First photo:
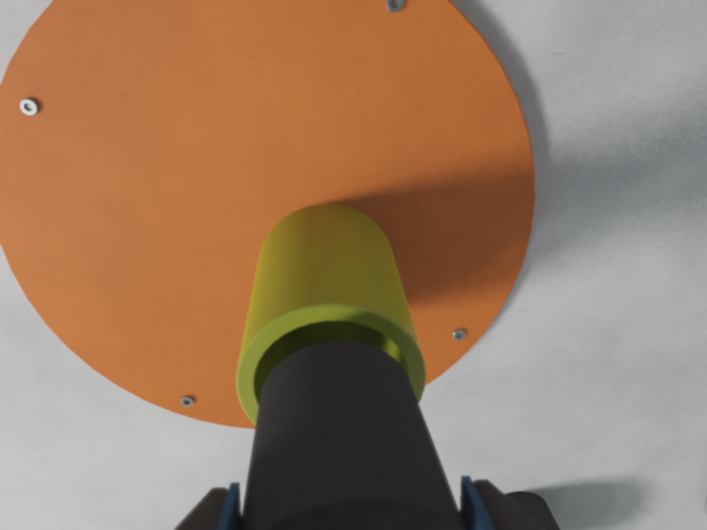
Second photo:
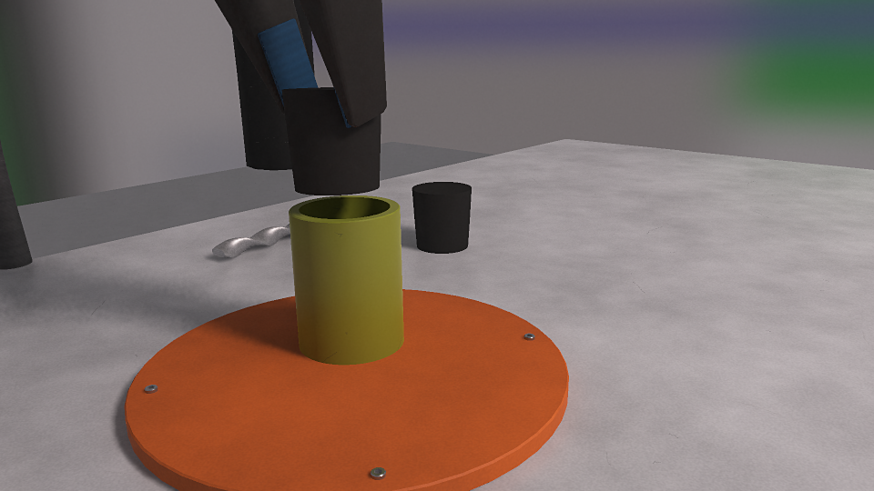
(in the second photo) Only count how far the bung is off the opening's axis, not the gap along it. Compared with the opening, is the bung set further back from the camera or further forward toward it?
Further forward
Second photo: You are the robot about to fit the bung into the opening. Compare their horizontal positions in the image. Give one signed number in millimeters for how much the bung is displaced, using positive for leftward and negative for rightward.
+2 mm
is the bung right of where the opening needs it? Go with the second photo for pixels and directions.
no
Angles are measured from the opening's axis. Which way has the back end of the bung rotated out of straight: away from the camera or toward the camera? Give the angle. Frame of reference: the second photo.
Away from the camera, 3°
